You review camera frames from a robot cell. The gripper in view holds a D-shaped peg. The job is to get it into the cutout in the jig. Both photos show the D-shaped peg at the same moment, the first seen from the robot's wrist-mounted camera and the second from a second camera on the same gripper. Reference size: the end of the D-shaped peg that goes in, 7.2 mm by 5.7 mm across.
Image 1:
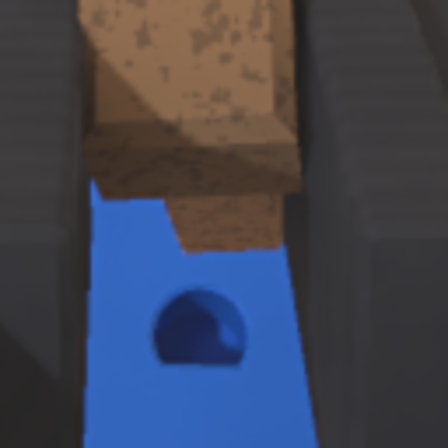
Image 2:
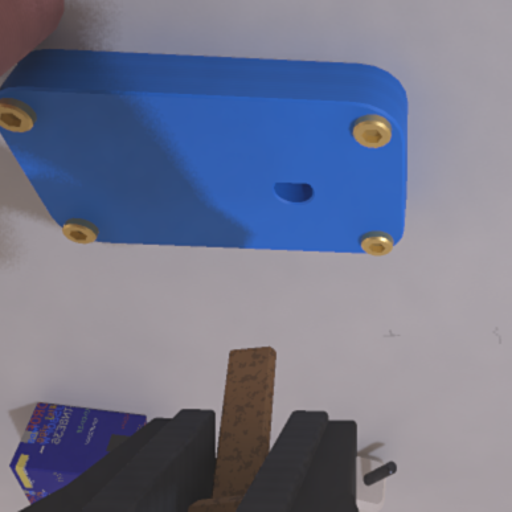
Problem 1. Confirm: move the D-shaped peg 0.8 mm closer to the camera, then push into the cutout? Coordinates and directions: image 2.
Not yet. Tilt the D-shaped peg's tail end 7° left, pivoting on its leading end. Turn it 3° clockwise, as seen from its tail end. Then make that move, and slide it straight in.
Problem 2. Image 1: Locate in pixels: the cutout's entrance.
[201, 335]
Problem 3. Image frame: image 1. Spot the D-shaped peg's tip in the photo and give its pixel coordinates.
[230, 218]
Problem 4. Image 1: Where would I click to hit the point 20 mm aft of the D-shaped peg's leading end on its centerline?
[204, 118]
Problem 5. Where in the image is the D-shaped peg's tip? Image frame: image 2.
[253, 354]
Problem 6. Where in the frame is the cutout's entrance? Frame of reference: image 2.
[293, 191]
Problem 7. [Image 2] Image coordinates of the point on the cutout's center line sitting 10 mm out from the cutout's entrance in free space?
[283, 233]
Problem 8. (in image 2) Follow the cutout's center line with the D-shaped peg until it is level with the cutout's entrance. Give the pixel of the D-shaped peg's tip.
[290, 193]
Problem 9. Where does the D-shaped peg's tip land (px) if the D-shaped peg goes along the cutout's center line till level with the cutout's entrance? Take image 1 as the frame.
[209, 327]
